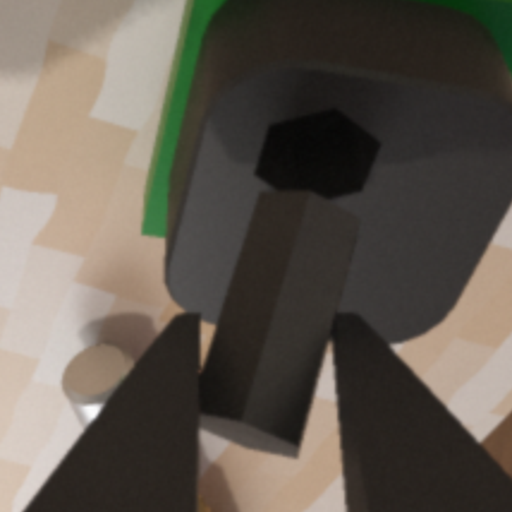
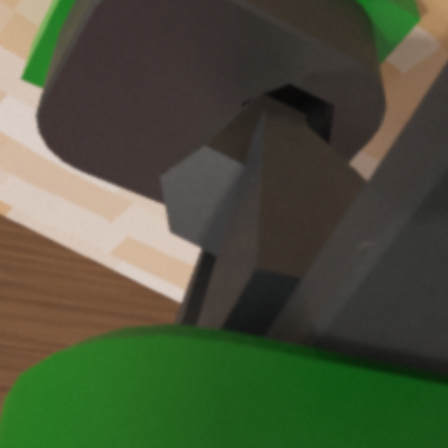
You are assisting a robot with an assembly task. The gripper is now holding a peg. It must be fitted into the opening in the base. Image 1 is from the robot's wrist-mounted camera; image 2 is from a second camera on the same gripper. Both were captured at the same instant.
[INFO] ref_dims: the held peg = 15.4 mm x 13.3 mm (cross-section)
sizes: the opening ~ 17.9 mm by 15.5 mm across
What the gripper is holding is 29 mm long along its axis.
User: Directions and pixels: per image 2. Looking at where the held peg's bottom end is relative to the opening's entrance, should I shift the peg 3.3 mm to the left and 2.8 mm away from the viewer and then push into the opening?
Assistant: Not yet. That move goes the wrong way. Swing the peg's rear end 13° to the right and 26° away from the viewer, pivoting on its tip. Turn it 12° clockwise, as seen from its rear end. Shift the peg 3.3 mm to the right and 2.8 mm away from the viewer. Then push it straight in.
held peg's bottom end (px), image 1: (309, 216)
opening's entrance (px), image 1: (316, 159)
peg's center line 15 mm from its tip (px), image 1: (277, 322)
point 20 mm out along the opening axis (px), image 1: (331, 270)
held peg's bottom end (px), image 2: (267, 140)
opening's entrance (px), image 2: (286, 124)
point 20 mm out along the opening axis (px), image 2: (290, 211)
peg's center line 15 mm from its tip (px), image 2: (242, 169)
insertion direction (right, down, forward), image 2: [0.00, -0.74, 0.67]
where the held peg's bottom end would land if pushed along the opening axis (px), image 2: (266, 113)
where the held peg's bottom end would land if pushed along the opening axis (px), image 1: (305, 181)
